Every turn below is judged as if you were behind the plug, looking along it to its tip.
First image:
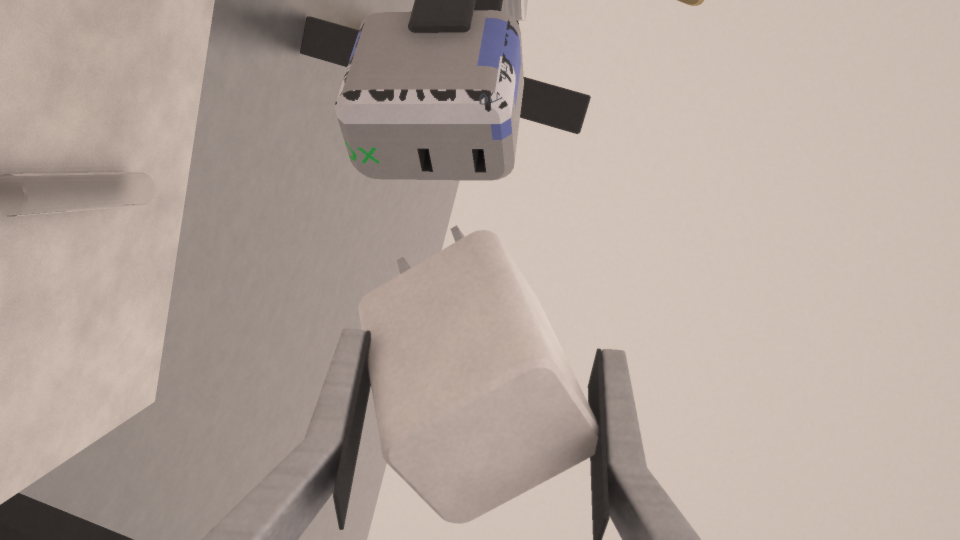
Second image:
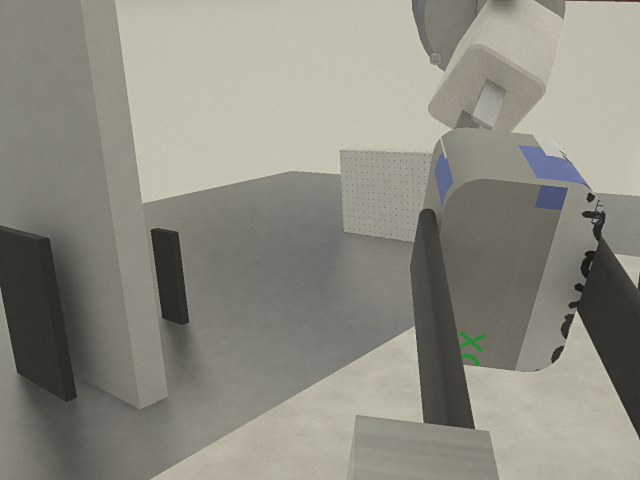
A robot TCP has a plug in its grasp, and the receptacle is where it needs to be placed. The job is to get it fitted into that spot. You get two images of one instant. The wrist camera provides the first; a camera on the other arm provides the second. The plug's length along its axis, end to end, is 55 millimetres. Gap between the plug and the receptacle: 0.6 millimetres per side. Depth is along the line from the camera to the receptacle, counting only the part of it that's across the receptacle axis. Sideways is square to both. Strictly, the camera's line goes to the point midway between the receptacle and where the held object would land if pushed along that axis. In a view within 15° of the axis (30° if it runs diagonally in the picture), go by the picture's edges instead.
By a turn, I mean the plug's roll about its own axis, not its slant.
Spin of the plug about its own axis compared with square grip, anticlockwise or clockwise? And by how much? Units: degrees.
Anticlockwise, 31°
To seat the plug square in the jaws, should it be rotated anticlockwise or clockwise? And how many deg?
Clockwise, 31°
